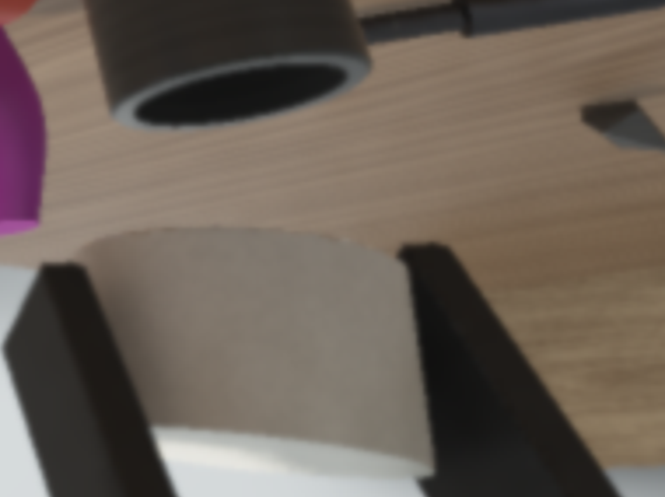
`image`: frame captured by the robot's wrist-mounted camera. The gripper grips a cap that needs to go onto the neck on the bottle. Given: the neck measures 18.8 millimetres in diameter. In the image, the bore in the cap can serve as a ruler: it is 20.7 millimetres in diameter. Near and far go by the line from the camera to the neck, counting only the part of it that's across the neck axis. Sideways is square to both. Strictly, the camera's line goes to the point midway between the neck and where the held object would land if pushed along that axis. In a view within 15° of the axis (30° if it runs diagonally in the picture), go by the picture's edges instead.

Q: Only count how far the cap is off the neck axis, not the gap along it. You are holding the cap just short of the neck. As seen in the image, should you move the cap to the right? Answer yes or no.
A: Yes

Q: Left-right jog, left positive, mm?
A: -3.9 mm

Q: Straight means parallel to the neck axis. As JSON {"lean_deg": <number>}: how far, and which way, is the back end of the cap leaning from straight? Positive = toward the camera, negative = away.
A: {"lean_deg": 7}

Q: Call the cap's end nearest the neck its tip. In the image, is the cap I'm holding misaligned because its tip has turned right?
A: Yes

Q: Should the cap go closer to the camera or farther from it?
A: Closer

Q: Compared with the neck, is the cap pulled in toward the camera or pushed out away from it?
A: Pushed out
